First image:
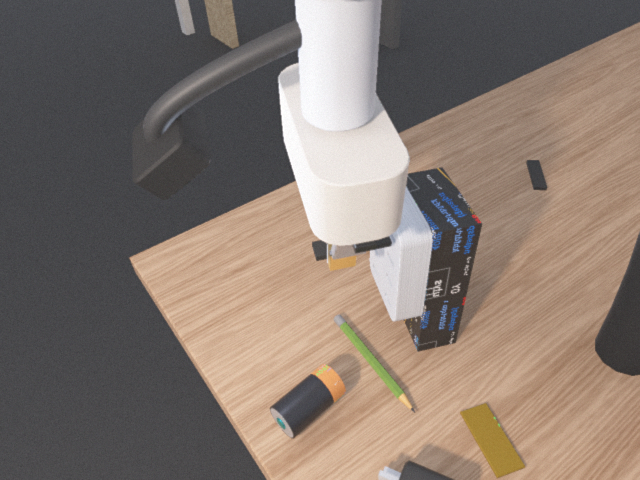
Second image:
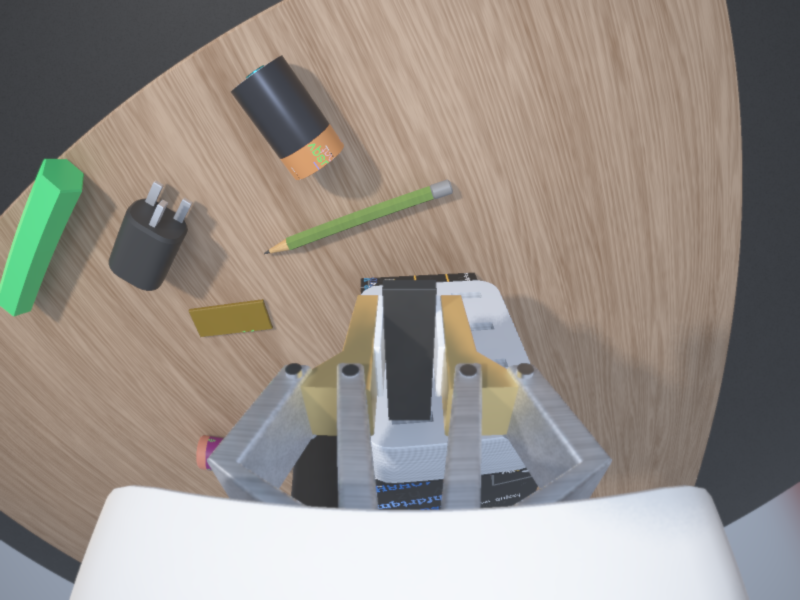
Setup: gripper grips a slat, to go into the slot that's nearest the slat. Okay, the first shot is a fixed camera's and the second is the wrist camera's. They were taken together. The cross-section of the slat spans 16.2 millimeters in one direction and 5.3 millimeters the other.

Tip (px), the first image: [388, 236]
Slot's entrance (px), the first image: [391, 236]
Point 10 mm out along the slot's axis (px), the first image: [380, 238]
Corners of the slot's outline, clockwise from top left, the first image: [388, 227], [395, 240], [395, 245], [388, 232]
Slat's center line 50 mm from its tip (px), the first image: [328, 248]
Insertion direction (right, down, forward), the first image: [0.97, -0.19, 0.13]
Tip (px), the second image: [409, 415]
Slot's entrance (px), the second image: [412, 417]
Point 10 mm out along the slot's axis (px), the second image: [412, 401]
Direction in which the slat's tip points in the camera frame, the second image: [0.00, 0.82, 0.58]
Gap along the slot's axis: 3 mm
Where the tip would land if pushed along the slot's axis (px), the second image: [409, 420]
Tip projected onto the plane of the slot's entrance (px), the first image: [392, 236]
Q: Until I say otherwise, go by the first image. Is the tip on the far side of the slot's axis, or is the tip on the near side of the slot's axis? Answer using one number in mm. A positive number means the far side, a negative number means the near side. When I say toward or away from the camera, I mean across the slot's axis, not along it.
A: -2
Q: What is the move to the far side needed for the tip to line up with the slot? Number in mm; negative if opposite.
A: 2
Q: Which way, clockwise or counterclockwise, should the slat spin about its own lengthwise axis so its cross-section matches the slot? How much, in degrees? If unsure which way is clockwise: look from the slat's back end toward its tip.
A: Counterclockwise, 5 degrees
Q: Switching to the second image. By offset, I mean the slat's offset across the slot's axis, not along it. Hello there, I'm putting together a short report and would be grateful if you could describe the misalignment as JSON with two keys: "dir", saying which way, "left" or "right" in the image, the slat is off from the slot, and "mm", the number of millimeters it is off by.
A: {"dir": "left", "mm": 1}
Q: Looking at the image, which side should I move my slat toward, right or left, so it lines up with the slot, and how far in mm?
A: Right, 1 mm
